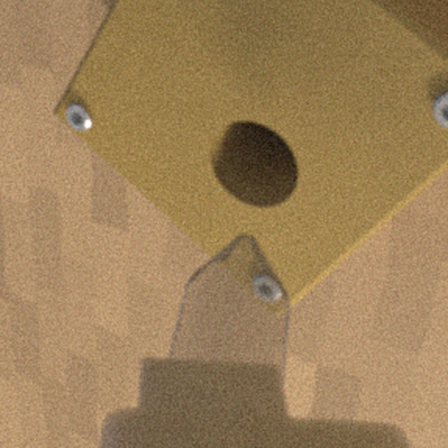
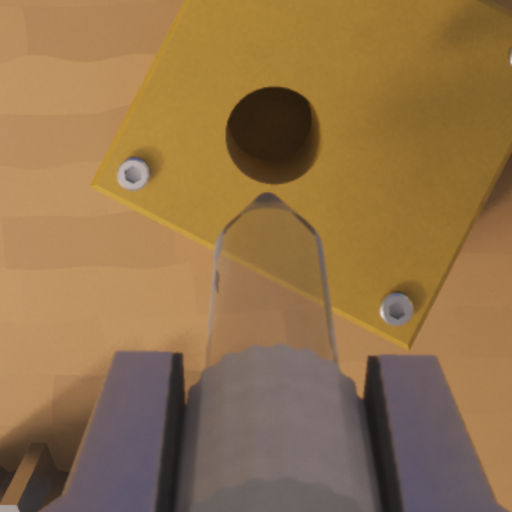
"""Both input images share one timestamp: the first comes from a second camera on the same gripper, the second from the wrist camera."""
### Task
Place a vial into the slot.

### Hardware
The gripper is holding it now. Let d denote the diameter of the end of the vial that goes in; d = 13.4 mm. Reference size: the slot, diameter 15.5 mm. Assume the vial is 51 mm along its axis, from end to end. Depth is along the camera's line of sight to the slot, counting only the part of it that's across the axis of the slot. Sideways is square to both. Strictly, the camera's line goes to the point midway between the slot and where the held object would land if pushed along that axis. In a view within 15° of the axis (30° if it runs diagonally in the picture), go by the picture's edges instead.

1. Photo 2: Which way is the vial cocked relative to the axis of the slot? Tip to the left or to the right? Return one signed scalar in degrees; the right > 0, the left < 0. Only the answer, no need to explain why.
1

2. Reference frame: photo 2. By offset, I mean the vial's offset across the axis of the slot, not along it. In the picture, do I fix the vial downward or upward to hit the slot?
Fix it upward in the picture.

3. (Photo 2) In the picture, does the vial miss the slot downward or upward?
It misses downward in the picture.

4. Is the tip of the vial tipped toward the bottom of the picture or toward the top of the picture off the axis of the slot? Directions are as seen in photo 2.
Up

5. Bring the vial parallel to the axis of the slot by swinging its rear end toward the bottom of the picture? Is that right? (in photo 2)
No
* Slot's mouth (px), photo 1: (252,165)
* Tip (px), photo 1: (245,243)
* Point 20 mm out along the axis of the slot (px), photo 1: (194,227)
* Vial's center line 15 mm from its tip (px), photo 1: (233,318)
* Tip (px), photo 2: (267,202)
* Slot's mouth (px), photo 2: (274,135)
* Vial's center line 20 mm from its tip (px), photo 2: (270,298)
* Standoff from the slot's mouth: 17 mm
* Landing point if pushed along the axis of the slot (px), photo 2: (264,178)
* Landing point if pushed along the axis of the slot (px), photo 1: (291,187)
